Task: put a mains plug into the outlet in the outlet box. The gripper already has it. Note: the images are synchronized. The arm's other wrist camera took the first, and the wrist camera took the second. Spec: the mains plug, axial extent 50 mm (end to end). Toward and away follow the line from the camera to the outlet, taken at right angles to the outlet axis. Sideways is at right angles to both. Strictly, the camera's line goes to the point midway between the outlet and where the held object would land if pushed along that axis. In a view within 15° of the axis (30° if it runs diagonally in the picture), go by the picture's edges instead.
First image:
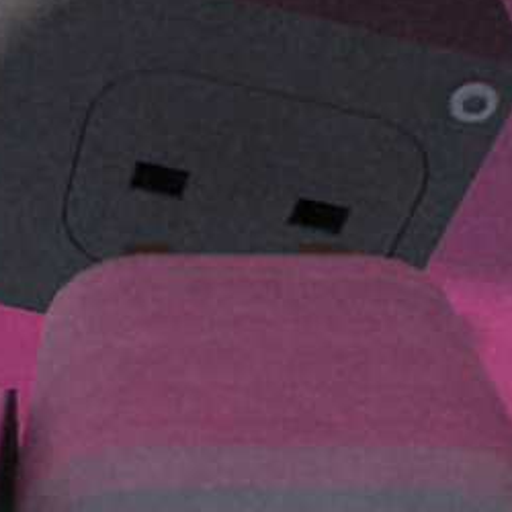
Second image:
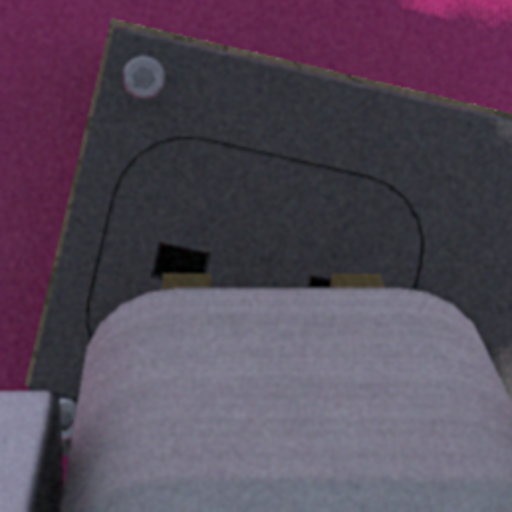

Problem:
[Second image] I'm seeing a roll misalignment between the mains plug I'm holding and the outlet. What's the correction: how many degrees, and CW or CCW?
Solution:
14° CW
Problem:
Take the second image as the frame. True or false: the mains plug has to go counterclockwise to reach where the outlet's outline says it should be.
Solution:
False.
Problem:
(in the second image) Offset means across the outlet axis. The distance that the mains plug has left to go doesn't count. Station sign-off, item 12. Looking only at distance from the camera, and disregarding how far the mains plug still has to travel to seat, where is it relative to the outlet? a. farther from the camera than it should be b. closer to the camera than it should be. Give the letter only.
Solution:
b
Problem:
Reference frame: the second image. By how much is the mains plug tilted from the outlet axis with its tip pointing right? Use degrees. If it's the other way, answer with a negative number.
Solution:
10
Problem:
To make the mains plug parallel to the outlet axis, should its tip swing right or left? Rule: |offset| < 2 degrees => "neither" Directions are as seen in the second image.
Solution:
Left
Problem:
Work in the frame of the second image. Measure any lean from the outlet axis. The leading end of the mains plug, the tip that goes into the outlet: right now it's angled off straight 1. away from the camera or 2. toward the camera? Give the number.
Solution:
2
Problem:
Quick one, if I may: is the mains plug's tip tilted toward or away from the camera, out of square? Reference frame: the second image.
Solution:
Toward
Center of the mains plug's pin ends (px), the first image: (234, 256)
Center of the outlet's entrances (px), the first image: (239, 198)
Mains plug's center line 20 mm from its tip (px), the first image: (250, 352)
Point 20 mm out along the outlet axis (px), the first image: (241, 316)
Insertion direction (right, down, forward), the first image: [0.07, -0.53, 0.84]
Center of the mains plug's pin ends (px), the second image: (270, 285)
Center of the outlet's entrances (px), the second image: (256, 282)
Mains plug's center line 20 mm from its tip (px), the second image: (285, 381)
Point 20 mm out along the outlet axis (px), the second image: (280, 329)
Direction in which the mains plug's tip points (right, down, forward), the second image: [0.00, -0.30, 0.95]
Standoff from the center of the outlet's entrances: 8.5 mm
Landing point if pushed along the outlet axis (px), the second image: (261, 267)
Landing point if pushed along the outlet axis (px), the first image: (234, 210)
